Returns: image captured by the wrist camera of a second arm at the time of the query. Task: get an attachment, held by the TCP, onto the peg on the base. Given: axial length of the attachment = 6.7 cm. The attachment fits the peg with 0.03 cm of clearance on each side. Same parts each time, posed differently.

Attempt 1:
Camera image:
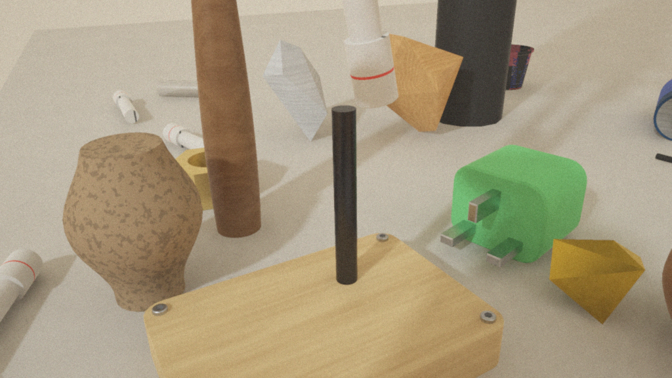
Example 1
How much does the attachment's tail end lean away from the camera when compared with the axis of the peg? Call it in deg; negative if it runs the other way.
-6
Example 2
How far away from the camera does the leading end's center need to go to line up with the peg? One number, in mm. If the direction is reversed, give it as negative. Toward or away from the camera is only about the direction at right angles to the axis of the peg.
-1.6
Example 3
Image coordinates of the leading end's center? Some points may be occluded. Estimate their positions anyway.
(377, 99)

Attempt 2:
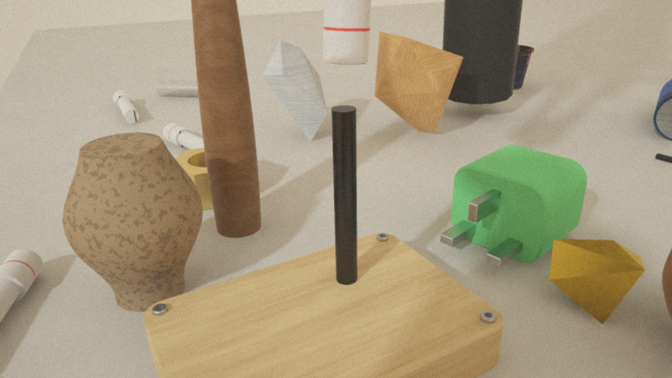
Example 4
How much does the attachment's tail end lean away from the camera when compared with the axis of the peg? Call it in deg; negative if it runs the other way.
4
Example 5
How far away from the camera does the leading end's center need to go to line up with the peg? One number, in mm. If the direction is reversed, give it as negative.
2.3
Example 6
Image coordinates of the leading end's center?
(345, 62)

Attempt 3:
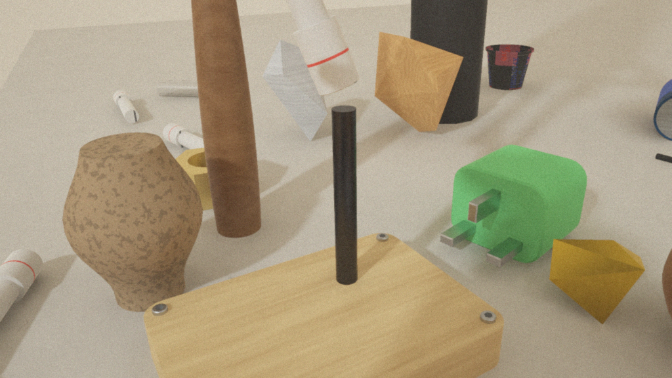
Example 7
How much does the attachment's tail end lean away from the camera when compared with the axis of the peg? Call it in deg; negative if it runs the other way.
4
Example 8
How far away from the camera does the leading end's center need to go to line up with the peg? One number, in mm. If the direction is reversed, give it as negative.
1.2
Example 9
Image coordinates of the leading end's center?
(339, 86)
